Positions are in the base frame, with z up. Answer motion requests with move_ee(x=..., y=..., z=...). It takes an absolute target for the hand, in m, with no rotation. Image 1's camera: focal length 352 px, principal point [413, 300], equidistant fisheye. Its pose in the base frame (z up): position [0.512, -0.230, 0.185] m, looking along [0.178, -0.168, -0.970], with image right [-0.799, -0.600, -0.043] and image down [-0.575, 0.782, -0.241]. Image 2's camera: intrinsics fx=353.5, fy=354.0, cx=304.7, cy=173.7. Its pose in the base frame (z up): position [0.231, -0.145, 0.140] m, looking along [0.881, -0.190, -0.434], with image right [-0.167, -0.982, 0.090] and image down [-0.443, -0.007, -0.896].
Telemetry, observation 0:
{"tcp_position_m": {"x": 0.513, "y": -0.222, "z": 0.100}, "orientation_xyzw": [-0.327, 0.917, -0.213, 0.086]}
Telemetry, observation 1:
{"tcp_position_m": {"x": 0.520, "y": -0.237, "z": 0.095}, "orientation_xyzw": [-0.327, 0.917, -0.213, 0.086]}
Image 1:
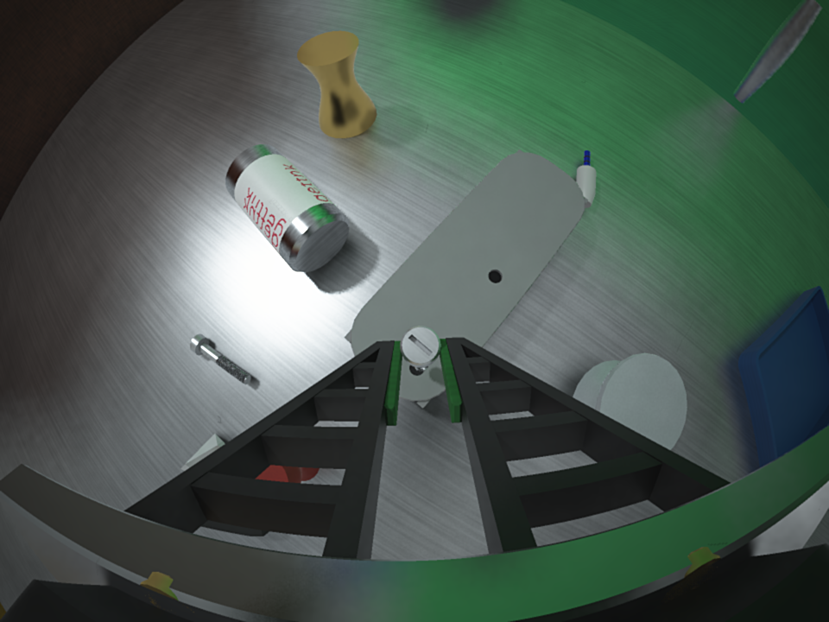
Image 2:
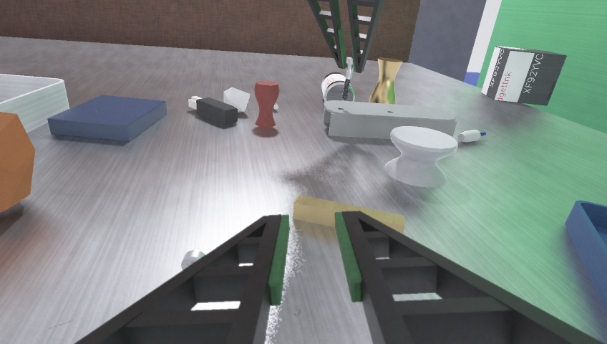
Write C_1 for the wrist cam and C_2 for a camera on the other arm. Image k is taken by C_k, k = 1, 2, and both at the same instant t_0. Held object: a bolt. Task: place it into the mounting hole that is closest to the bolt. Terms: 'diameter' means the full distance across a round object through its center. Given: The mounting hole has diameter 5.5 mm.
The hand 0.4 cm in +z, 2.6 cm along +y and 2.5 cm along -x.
move_ee(x=0.495, y=-0.211, z=0.099)

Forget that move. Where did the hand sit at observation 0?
{"x": 0.513, "y": -0.222, "z": 0.100}

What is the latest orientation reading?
[-0.327, 0.917, -0.213, 0.086]
